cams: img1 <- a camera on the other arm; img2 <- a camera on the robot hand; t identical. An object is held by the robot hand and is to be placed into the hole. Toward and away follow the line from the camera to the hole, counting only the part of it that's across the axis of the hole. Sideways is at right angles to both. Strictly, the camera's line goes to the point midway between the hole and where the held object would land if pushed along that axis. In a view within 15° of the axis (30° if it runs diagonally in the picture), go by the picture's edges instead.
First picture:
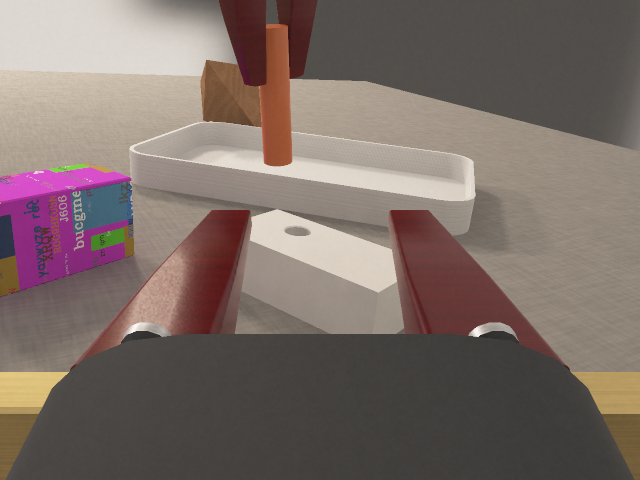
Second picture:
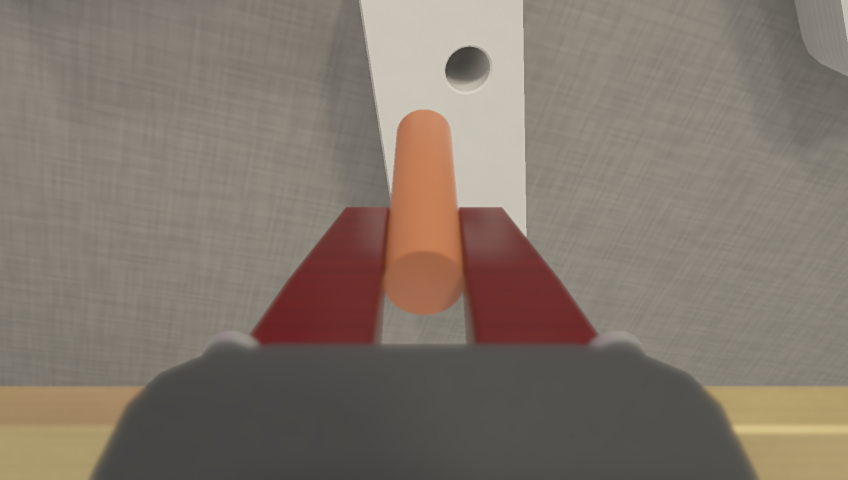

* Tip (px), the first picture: (278, 161)
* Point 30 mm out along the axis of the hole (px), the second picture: (495, 115)
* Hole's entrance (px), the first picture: (297, 230)
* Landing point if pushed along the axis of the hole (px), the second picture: (405, 80)
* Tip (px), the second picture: (423, 135)
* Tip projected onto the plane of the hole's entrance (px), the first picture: (273, 239)
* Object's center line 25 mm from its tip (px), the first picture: (275, 99)

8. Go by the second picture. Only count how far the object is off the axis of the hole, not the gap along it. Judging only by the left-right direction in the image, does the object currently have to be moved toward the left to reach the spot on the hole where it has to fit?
No

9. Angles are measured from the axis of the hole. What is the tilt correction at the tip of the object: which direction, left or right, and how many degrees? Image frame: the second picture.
Left, 7°

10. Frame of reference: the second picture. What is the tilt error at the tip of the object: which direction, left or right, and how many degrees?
Right, 7°
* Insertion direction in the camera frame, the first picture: [-0.09, 0.93, 0.37]
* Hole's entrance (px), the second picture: (468, 70)
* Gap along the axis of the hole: 34.0 mm
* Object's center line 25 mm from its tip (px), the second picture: (423, 193)
